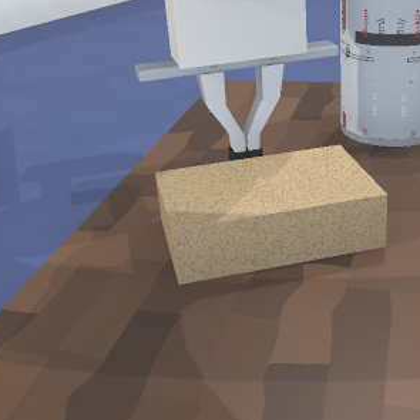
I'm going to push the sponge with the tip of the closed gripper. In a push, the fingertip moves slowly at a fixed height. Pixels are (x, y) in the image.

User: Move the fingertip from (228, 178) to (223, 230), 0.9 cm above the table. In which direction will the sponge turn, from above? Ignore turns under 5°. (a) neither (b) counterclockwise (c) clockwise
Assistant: b
